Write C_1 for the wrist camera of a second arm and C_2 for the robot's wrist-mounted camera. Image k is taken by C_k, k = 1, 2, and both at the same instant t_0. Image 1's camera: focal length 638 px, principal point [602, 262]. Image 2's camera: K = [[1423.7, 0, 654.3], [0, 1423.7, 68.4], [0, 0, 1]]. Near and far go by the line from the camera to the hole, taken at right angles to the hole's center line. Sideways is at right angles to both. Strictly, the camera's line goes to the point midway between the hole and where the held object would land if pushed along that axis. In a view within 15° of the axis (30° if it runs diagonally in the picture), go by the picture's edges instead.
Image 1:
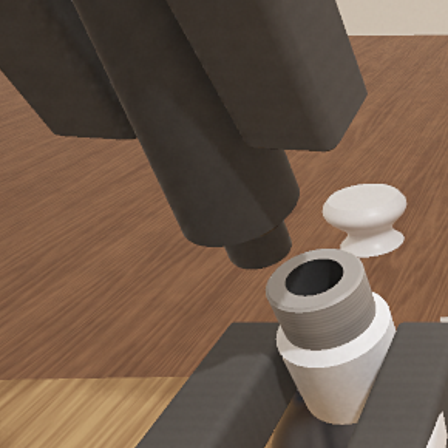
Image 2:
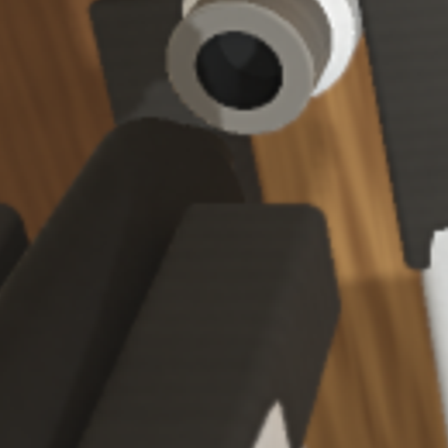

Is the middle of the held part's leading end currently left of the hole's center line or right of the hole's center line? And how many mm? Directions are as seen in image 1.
Left, 4.4 mm
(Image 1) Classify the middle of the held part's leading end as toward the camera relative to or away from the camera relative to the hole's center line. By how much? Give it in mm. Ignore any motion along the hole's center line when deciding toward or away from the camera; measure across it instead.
Toward, 2.0 mm
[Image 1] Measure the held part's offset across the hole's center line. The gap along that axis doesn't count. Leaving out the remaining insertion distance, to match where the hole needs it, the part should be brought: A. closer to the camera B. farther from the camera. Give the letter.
B
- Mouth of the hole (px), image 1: [314, 276]
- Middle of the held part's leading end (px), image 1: [262, 251]
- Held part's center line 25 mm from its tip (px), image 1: [174, 47]
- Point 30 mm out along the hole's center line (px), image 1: [226, 59]
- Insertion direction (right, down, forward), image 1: [0.00, 0.75, 0.66]
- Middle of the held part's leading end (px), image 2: [192, 161]
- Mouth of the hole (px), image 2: [239, 71]
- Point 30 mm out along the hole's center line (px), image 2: [111, 268]
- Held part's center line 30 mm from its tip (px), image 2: [49, 394]
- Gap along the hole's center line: 7.8 mm
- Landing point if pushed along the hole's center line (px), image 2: [221, 116]
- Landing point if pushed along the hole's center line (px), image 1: [283, 298]
